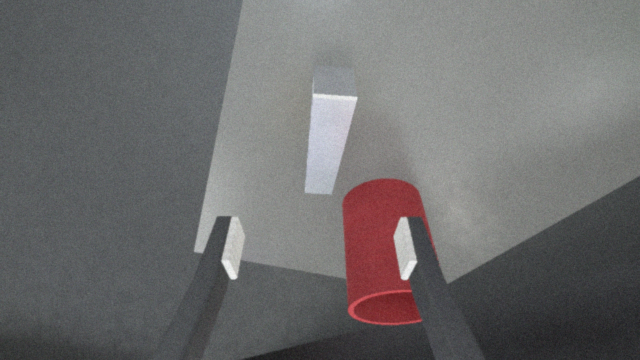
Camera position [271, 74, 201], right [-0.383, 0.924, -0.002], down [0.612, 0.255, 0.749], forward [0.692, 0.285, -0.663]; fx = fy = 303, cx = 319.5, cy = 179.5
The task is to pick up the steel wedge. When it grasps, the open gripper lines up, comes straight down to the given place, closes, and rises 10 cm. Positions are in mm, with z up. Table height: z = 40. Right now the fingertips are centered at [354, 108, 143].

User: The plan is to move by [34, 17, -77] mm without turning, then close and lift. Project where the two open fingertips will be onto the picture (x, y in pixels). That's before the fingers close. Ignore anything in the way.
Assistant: [279, 153] and [368, 153]

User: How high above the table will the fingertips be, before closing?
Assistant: 26 mm

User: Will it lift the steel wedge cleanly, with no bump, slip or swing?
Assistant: No

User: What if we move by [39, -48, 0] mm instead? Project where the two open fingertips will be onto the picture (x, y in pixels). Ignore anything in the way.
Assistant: [100, 250] and [238, 250]

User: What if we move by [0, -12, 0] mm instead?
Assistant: [208, 218] and [367, 219]

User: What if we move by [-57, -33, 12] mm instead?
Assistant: [100, 67] and [430, 69]

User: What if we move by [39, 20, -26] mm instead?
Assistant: [274, 228] and [379, 229]
